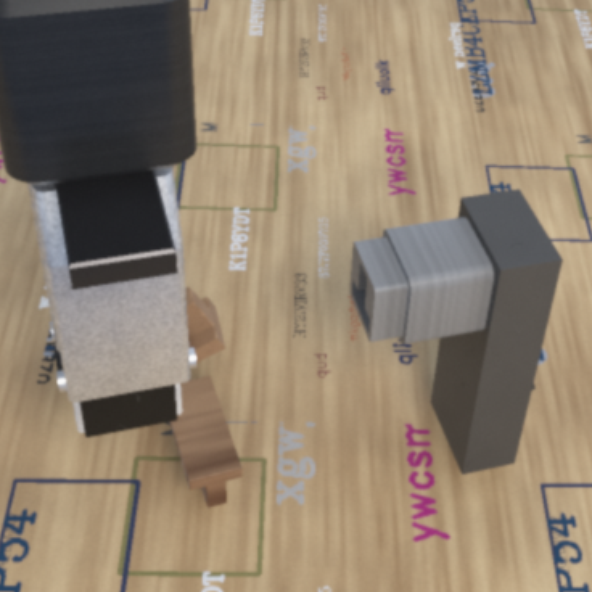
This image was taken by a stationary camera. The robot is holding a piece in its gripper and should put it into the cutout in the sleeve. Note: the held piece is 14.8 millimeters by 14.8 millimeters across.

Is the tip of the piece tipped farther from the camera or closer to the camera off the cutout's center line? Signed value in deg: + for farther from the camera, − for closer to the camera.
-22
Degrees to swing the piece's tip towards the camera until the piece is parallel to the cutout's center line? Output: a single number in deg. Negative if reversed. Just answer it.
-22
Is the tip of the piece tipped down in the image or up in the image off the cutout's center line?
Up
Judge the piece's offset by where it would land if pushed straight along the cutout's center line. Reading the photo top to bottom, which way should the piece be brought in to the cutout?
Toward the bottom
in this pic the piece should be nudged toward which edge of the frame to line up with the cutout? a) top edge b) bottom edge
b
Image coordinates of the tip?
[206, 310]
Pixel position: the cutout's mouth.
[361, 292]
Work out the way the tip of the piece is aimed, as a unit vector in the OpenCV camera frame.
[0.88, -0.46, -0.10]
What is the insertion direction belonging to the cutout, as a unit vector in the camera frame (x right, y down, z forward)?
[0.95, -0.15, 0.27]
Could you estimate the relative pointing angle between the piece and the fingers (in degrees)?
118
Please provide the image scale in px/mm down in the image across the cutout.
3.9
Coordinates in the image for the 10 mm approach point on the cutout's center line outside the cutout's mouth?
[324, 298]
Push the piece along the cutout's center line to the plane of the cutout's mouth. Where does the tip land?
[360, 285]
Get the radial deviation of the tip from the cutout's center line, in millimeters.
1.8
